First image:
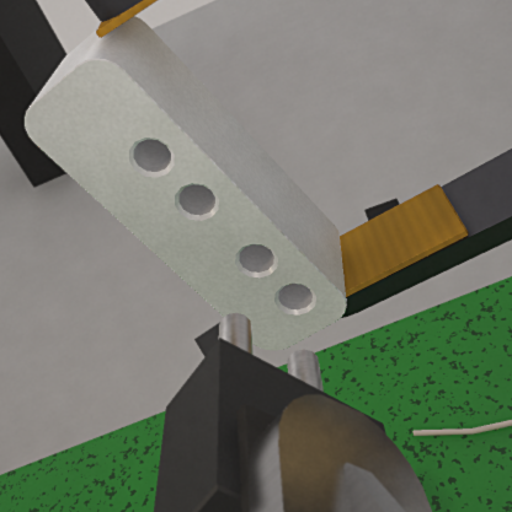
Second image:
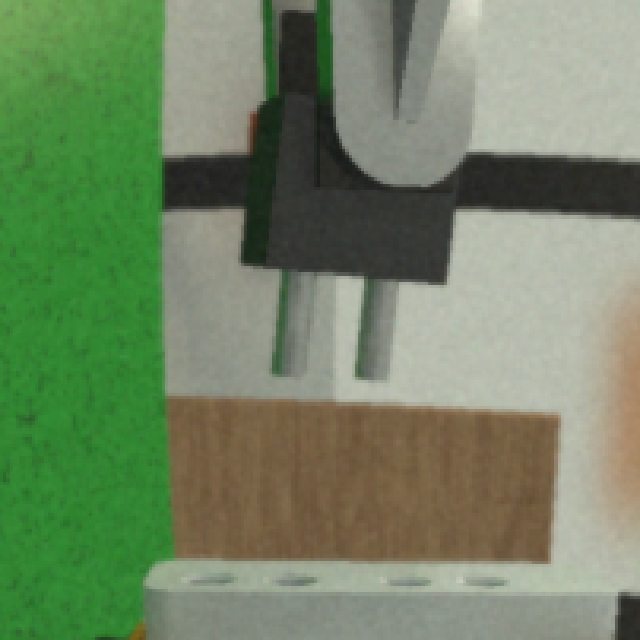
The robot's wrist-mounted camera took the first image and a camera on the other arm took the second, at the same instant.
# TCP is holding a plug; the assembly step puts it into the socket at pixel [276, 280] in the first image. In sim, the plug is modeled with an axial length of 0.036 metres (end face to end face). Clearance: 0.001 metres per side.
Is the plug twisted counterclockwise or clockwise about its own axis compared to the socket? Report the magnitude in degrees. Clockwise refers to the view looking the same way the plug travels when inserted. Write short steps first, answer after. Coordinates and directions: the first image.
Across its leading end, its midline runs from (222, 319) to (315, 368)
Matched to the socket, that would run from (233, 308) to (304, 378)
So it's rolled about 17° counterclockwise
=> Counterclockwise, 17 degrees
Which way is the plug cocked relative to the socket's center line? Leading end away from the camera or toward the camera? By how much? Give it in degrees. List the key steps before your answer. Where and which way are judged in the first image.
Leading end at (269, 344)
10 mm back along its center line: (273, 391)
If it were straight, that would be at (267, 398)
The difference has a component of 6.6 px toward the camera
At about 5.11 px/mm, that's 6.6 / 5.11 = 1.3 mm
Its rear end leans asin(1.3 / 10) = 7° that way, so its leading end points away from the camera
=> Away, 7 degrees
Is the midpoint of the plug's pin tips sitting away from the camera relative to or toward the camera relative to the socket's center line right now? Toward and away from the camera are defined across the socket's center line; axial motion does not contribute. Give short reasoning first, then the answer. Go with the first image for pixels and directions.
The first image: leading end at (269, 344), socket at (276, 280)
The second image: leading end at (330, 377), socket at (249, 579)
Let g be the gap along the axis, d the offset away from the first image's camera, and s the offset to the right in the first image
s ≈ -0.8 mm
In the first image it looks 9.4 mm out along the axis: 0.65 g + 0.76 d = 9.4
In the second image it looks 27.4 mm out along the axis: 0.98 g + 0.14 d - 0.16 s = 27.4
Solving: g = 29.7 mm, d = -13.0 mm
=> Toward
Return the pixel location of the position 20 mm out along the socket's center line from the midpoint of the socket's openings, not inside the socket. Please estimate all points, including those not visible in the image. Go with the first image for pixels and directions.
(274, 358)
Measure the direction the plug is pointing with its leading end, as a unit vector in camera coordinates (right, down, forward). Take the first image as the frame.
[0.01, -0.38, 0.92]
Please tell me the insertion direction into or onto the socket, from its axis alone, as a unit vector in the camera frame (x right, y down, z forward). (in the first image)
[0.08, -0.50, 0.86]
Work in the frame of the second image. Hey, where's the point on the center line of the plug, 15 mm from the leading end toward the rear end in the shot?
(342, 267)
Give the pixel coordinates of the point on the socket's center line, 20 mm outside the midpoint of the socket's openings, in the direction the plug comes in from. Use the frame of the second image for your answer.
(251, 443)
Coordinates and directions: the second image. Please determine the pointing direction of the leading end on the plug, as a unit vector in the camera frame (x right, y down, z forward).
[-0.12, 0.95, 0.28]
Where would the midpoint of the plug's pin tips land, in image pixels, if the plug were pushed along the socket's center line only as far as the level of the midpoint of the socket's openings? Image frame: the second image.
(324, 592)
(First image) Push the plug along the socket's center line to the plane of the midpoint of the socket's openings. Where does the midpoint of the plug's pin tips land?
(273, 225)
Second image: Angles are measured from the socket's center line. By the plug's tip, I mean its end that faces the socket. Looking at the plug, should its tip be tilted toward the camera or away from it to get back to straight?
toward
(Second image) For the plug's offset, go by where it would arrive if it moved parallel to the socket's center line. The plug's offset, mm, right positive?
10.7 mm
